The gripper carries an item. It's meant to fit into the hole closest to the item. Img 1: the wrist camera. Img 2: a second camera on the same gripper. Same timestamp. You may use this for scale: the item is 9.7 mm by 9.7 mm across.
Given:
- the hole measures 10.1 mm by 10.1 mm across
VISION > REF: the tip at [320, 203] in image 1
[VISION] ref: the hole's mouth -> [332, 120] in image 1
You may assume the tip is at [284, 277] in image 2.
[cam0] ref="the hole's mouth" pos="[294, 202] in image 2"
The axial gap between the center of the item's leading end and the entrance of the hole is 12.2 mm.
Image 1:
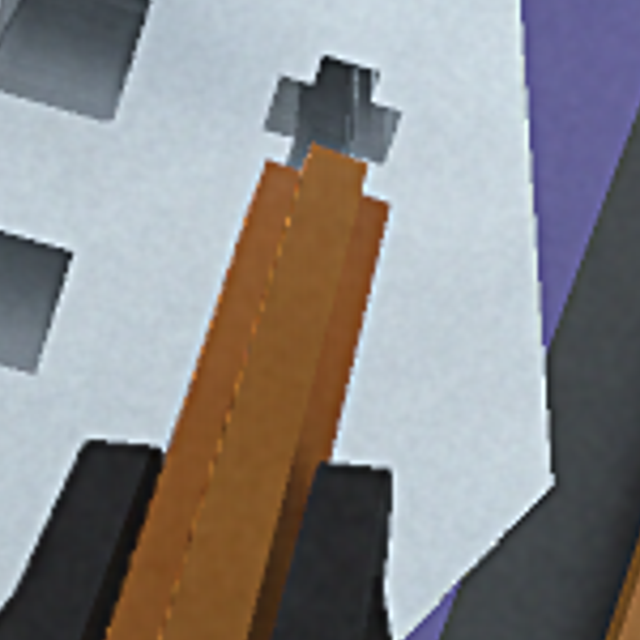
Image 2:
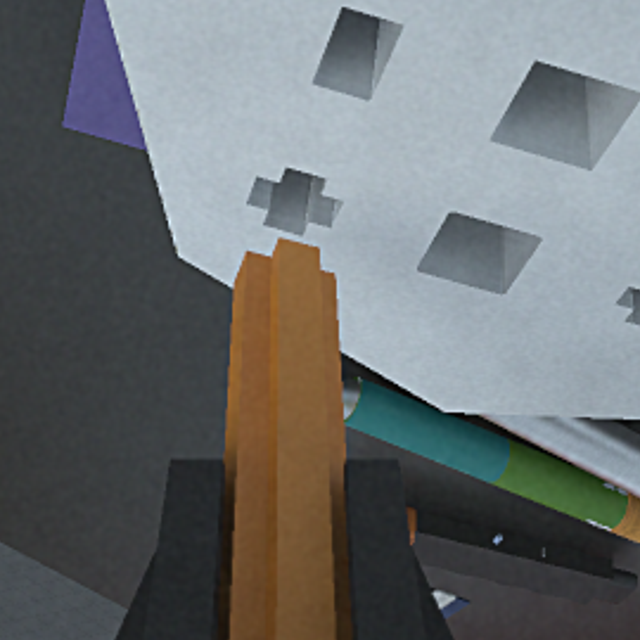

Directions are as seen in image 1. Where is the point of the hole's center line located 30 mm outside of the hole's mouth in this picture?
[317, 295]
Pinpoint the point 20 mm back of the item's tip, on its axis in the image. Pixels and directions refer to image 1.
[268, 385]
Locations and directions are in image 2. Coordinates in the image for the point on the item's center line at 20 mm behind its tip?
[284, 416]
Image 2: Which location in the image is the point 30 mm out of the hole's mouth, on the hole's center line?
[256, 431]
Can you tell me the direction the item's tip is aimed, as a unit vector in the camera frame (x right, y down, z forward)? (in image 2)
[0.00, -0.58, 0.82]
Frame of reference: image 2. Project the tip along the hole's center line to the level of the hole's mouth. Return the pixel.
[298, 193]
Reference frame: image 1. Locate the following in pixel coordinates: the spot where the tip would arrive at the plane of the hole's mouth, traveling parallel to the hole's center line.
[325, 138]
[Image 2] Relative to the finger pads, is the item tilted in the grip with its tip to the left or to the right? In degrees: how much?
0°
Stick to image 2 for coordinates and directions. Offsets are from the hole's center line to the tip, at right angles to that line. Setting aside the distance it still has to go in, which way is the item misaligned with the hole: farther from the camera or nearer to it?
Nearer
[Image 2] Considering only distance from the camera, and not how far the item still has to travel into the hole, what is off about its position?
It is too close to the camera
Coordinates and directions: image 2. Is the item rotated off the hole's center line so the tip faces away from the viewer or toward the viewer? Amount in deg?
away, 13°
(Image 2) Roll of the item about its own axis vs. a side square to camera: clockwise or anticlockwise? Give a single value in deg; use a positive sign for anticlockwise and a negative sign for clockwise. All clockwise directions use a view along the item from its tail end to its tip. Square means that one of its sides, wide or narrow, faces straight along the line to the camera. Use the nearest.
-18
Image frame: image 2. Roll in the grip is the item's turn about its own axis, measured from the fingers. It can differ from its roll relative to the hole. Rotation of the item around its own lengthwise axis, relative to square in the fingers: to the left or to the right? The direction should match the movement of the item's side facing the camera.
right
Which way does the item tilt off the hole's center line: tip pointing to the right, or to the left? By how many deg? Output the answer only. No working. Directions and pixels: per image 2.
left, 6°
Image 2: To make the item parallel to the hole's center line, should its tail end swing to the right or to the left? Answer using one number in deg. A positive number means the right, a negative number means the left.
-6
